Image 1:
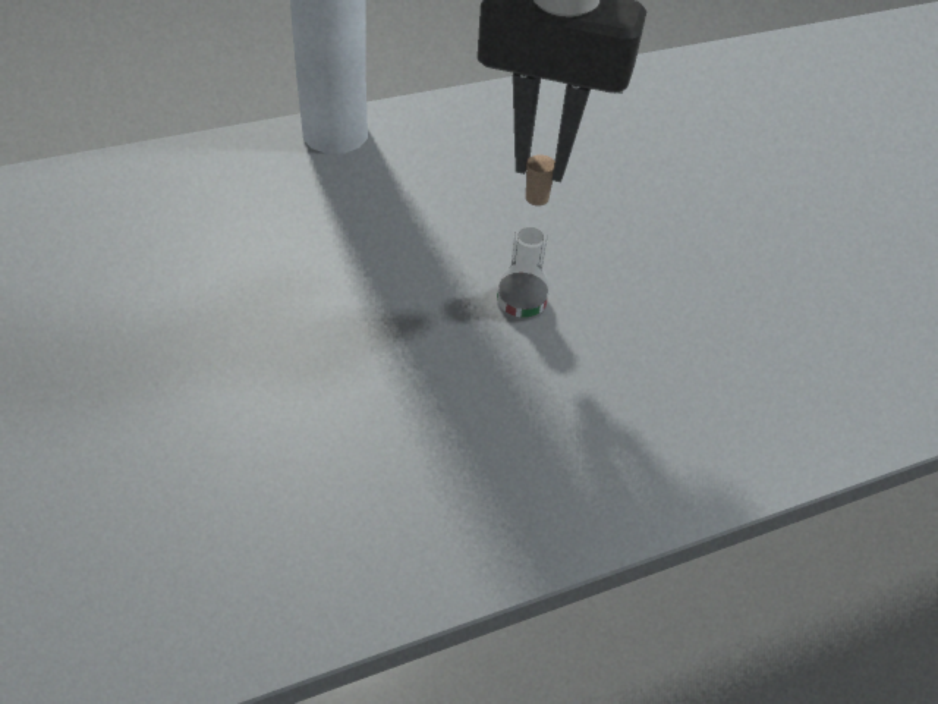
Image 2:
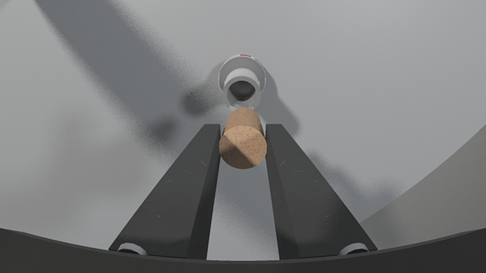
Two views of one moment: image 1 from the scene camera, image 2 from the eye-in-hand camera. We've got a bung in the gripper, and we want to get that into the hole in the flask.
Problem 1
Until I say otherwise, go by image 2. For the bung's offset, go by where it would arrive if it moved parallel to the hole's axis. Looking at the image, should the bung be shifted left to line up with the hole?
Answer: Yes
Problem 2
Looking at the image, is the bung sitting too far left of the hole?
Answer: No
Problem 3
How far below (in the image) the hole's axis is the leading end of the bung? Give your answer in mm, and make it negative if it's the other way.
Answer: 5.2
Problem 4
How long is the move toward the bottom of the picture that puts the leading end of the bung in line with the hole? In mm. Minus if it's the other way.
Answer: -5.2
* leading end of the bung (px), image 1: (537, 198)
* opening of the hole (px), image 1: (531, 235)
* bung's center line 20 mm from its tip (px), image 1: (539, 176)
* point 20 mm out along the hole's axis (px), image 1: (533, 216)
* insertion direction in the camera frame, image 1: [-0.04, 0.64, 0.77]
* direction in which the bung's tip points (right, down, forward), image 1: [-0.02, 0.65, 0.76]
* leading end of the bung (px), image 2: (244, 123)
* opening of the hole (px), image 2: (241, 95)
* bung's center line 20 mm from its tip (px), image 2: (243, 137)
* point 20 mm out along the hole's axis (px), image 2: (241, 102)
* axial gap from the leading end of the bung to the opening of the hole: 42.2 mm
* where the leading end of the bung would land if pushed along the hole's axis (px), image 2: (243, 102)
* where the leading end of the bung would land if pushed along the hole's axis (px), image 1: (531, 240)
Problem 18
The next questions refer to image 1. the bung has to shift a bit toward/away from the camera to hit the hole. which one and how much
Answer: away, 5.3 mm
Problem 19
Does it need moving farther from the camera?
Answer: Yes.
